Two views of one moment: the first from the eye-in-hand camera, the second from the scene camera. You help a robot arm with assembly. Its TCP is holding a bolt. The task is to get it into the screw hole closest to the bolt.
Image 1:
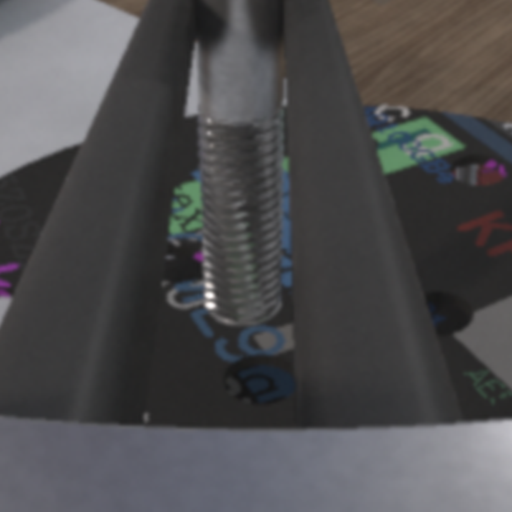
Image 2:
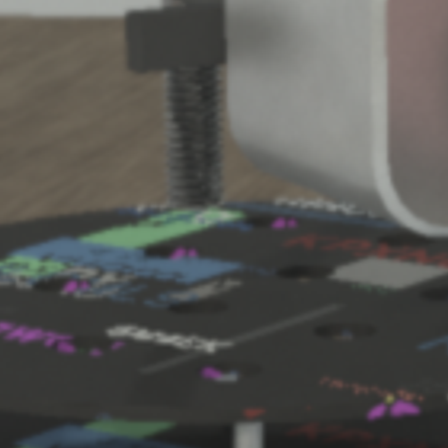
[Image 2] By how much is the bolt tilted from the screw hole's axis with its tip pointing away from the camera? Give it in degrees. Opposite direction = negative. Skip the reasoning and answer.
0
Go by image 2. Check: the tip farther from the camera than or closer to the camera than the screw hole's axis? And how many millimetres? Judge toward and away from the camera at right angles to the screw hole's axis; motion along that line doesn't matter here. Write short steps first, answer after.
Image 2: tip at (195, 205), screw hole at (198, 306)
Image 1: tip at (243, 303), screw hole at (261, 378)
Let g be the gap along the axis, d the offset away from image 2's camera, and s the offset to the right in image 2
s ≈ -0.1 mm
In image 2 it looks 20.1 mm out along the axis: 0.97 g + 0.24 d = 20.1
In image 1 it looks 11.9 mm out along the axis: 0.71 g + 0.64 d - 0.3 s = 11.9
Solving: g = 22.2 mm, d = -6.1 mm
So: closer, 6.1 mm
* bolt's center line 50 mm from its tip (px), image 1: (239, 13)
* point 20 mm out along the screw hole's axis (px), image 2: (196, 210)
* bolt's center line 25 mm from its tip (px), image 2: (192, 81)
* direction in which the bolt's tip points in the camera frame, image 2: [0.04, 0.96, 0.26]
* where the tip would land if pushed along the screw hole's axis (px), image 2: (198, 314)
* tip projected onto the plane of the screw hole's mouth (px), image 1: (245, 400)
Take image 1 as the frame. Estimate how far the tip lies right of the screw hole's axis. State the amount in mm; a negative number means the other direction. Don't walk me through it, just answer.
-2.7
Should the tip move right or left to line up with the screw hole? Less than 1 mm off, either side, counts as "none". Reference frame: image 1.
right
